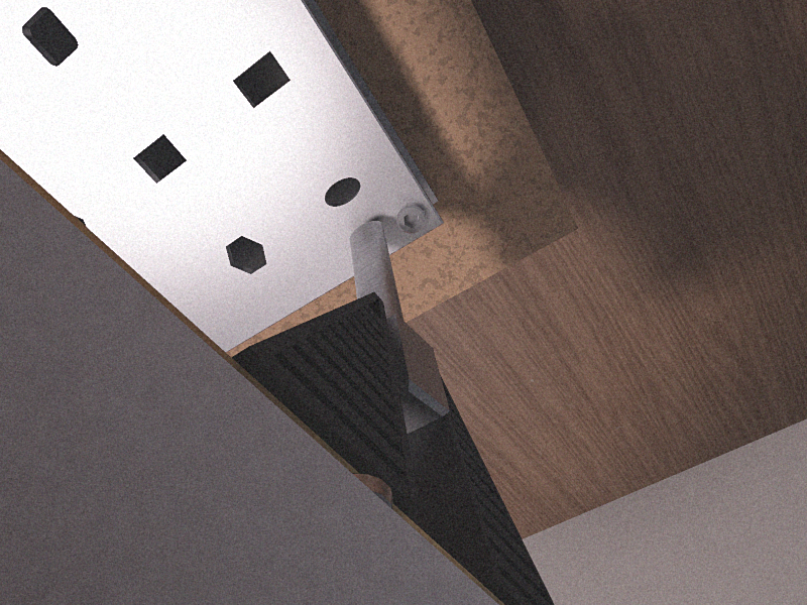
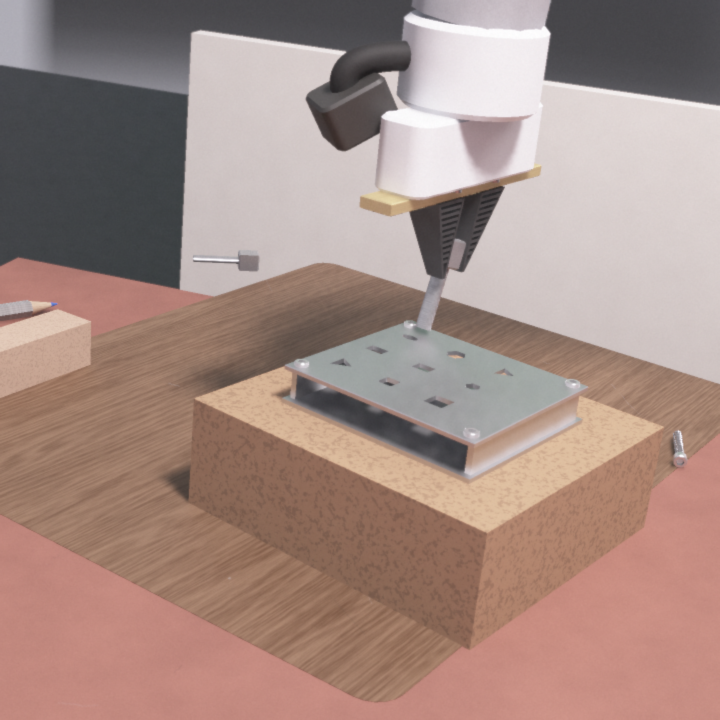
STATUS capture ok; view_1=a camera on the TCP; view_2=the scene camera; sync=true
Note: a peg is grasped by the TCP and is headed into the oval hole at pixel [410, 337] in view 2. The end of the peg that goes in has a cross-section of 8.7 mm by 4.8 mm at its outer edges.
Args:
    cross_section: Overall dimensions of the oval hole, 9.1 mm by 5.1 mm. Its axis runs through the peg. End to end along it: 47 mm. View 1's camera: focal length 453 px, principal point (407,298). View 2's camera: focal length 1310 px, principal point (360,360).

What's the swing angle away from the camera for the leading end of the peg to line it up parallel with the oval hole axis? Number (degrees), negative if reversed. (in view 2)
+14

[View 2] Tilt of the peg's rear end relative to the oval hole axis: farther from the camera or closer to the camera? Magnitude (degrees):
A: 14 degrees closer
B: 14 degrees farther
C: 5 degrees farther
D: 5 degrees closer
B

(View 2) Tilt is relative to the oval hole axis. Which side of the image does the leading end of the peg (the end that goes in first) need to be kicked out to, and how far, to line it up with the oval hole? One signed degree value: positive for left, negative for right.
-10°

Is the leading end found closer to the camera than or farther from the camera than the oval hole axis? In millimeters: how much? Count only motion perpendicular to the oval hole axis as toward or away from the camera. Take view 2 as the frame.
8 mm farther

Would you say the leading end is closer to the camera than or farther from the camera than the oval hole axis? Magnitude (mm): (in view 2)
8 mm farther

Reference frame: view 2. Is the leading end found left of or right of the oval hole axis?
right

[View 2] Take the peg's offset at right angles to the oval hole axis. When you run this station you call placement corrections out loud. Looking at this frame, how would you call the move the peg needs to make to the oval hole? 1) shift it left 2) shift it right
1

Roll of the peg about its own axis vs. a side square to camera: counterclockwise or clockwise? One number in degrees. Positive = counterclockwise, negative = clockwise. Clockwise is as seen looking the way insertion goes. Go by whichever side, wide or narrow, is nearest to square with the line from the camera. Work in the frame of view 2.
-30

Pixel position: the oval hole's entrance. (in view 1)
(342,192)

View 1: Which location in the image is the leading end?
(366,232)

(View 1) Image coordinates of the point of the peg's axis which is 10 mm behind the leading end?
(371,261)

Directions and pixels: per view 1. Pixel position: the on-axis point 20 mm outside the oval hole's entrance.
(331,224)

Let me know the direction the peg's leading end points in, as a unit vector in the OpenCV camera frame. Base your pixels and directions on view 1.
[-0.17, -0.70, 0.70]

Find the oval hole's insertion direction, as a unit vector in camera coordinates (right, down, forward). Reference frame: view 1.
[-0.02, -0.50, 0.87]

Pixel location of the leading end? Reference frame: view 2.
(422,328)

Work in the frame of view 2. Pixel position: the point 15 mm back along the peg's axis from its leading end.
(431,299)

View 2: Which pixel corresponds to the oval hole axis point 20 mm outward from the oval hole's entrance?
(414,299)

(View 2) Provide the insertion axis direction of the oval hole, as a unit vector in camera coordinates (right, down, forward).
[-0.09, 0.92, 0.37]

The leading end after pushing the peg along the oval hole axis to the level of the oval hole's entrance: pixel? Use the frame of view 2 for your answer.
(422,333)

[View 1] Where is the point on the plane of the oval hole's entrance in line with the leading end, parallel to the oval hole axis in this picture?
(366,228)
